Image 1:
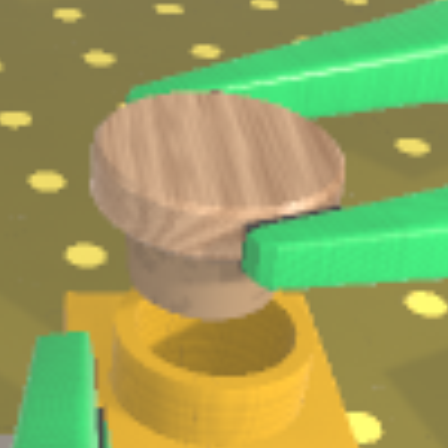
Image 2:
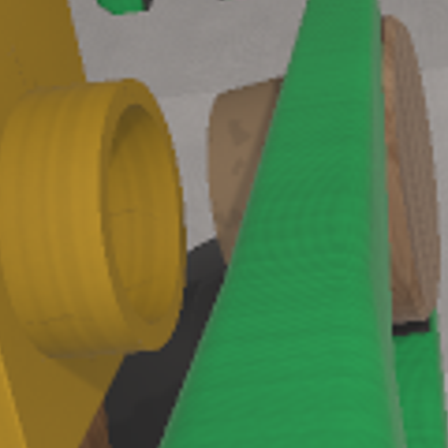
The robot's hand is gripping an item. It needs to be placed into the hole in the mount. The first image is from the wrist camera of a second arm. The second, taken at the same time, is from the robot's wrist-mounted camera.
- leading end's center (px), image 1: (202, 275)
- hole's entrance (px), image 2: (146, 213)
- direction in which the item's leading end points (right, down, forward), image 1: [-0.08, 0.78, 0.62]
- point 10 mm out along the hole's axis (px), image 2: (224, 205)
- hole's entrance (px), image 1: (215, 325)
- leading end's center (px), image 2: (233, 185)
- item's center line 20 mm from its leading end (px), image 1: (217, 166)

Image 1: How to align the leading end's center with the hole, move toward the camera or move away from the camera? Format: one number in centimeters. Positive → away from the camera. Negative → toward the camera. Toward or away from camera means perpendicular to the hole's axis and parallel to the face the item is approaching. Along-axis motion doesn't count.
0.2

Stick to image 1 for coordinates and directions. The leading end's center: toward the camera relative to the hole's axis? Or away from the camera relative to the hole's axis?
toward
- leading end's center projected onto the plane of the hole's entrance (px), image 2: (151, 193)
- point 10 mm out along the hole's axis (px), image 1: (222, 275)
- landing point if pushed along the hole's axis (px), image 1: (195, 329)
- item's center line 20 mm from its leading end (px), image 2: (390, 168)
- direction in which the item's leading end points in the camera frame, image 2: [-0.99, 0.11, 0.09]

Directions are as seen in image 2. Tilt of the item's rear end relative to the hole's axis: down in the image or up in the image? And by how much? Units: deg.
0°
